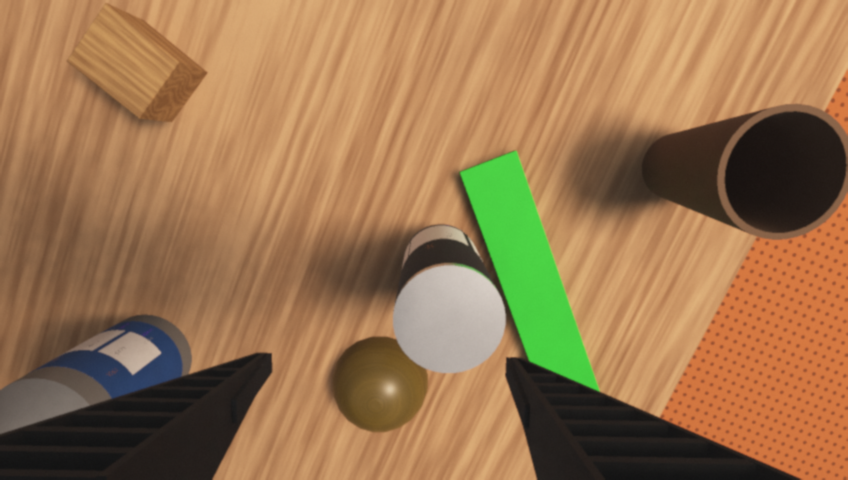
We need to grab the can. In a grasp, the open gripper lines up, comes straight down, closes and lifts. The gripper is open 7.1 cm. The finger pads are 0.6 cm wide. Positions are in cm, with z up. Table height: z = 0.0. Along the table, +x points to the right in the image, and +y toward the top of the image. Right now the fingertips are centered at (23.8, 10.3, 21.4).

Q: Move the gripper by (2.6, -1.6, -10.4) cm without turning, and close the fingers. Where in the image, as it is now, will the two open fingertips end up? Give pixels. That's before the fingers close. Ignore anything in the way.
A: (385, 307) and (522, 309)

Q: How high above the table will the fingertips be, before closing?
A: 11.0 cm

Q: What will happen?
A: It's held firmly, and lifts cleanly.

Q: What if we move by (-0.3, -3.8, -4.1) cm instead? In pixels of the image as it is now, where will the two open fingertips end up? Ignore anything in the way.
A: (301, 408) and (479, 411)
